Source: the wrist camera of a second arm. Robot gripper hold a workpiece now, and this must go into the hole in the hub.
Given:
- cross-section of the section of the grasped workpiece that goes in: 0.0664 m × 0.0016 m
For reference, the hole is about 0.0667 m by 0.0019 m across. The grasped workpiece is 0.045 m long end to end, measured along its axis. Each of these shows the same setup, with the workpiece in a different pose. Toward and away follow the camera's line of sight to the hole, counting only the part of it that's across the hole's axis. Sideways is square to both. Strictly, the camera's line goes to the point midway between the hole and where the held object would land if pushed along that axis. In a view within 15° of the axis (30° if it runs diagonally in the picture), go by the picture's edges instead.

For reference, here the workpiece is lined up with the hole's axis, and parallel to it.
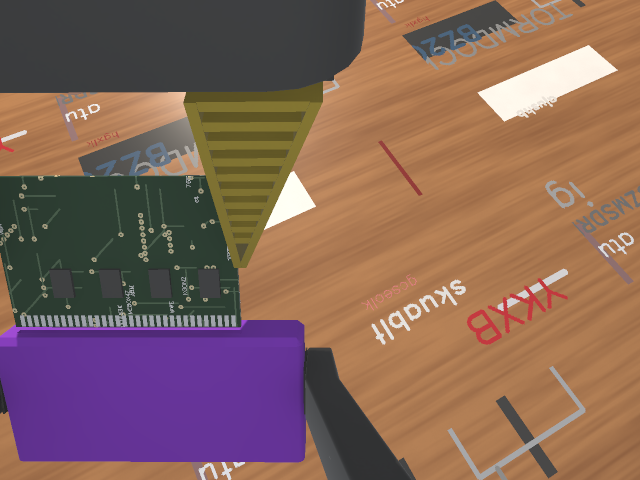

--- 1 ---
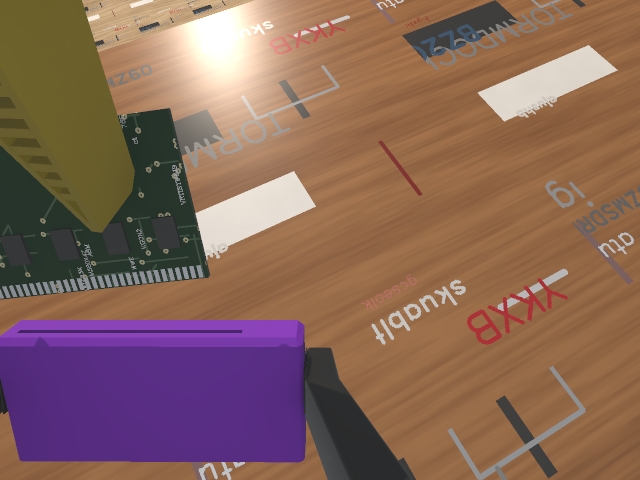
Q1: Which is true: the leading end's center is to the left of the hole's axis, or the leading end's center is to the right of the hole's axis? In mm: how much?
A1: 8 mm left

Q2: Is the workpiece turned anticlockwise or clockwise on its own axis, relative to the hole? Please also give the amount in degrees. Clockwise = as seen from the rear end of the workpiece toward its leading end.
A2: 2 degrees clockwise

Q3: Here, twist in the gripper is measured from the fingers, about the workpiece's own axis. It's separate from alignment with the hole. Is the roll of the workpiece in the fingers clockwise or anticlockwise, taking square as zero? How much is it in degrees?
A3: 21 degrees anticlockwise

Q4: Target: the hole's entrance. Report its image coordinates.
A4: (130, 331)

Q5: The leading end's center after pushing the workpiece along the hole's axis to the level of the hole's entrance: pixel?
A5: (102, 339)

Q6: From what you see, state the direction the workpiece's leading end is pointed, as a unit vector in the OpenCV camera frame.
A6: [0.14, 0.93, 0.35]

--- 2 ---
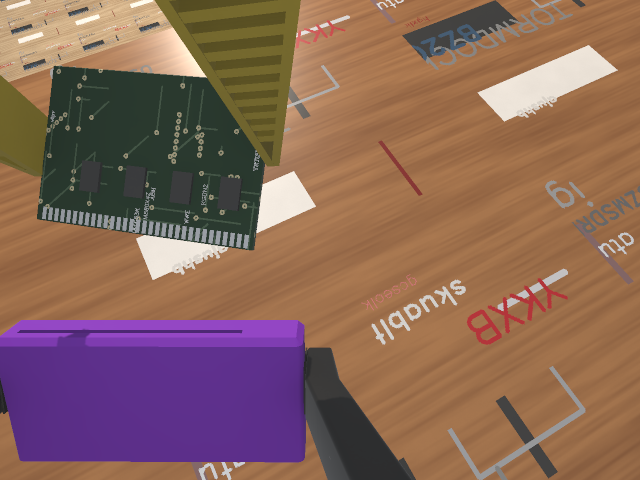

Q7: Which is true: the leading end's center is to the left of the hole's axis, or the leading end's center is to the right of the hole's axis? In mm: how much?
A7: 6 mm right

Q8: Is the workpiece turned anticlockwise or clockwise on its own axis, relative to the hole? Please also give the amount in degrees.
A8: 11 degrees clockwise

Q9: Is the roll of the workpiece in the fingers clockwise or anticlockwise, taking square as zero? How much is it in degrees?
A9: 2 degrees anticlockwise

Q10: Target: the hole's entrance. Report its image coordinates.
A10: (130, 331)

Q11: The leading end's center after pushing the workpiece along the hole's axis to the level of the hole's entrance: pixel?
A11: (152, 329)

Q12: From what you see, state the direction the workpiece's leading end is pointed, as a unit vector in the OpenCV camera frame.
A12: [-0.13, 0.99, 0.03]

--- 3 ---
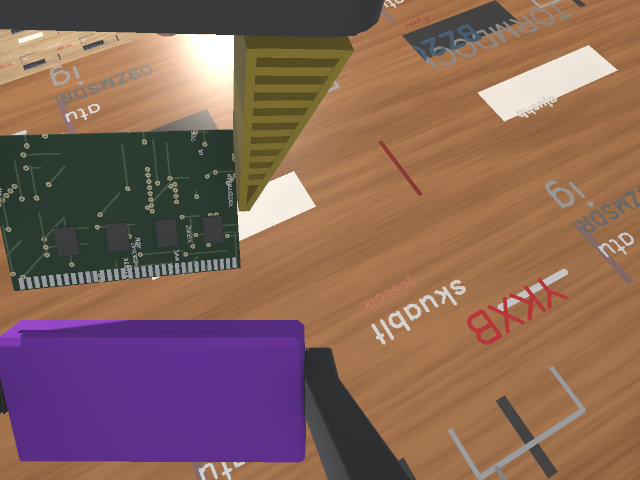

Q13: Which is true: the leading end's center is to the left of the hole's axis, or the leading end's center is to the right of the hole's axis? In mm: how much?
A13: 3 mm right

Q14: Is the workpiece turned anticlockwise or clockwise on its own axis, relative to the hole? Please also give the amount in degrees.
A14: 16 degrees anticlockwise

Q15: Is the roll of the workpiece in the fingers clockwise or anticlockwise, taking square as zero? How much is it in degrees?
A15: 0 degrees

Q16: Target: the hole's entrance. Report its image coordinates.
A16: (130, 331)

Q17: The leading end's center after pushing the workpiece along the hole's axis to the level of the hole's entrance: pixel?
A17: (138, 313)

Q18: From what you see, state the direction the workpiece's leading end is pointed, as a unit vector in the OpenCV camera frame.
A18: [0.00, 0.95, 0.30]
